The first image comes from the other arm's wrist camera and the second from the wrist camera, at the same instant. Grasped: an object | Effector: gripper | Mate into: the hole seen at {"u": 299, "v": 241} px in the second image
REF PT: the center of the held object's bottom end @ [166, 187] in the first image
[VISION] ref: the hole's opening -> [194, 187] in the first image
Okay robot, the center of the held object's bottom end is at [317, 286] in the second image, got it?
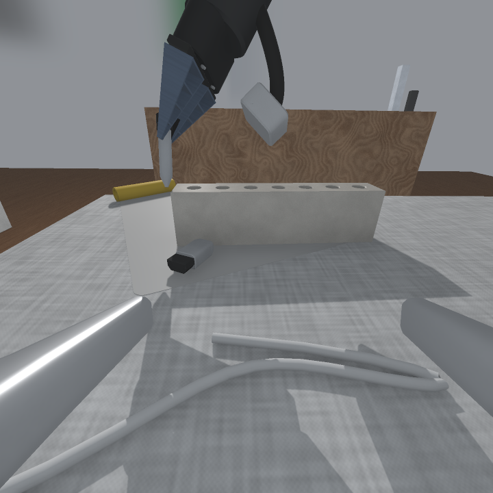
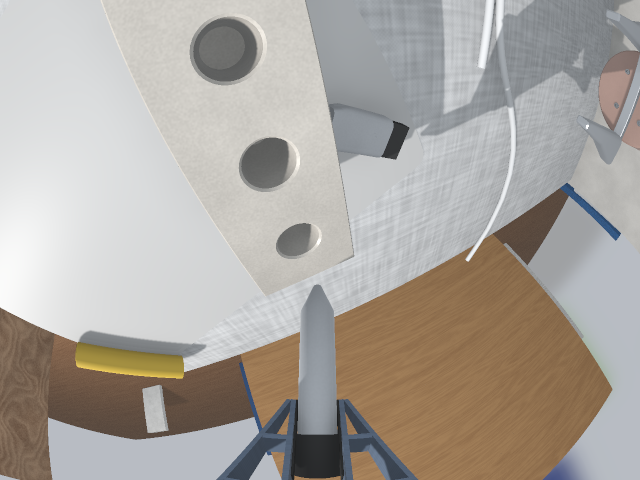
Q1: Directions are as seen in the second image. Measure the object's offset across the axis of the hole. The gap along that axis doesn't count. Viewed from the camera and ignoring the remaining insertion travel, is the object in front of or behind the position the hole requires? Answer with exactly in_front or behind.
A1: behind
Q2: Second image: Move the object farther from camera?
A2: No
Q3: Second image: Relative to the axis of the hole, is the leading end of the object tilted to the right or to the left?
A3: Right
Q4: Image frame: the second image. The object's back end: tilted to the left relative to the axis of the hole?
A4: Yes
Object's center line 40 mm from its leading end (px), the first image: [165, 147]
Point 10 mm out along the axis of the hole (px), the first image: [193, 177]
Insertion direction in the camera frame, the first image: [-0.01, 0.89, 0.45]
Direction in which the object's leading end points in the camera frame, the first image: [0.01, 1.00, 0.09]
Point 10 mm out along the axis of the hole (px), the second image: [310, 264]
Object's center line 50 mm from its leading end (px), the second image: [317, 414]
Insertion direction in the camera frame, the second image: [-0.37, -0.65, 0.67]
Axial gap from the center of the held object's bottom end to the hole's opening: 1 mm
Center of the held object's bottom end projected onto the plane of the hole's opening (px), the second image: [316, 285]
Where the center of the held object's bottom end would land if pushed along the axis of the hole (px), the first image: [166, 187]
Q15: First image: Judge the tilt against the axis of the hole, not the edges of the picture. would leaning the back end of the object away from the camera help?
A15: no
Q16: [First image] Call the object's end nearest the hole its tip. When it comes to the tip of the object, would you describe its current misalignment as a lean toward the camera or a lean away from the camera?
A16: Toward
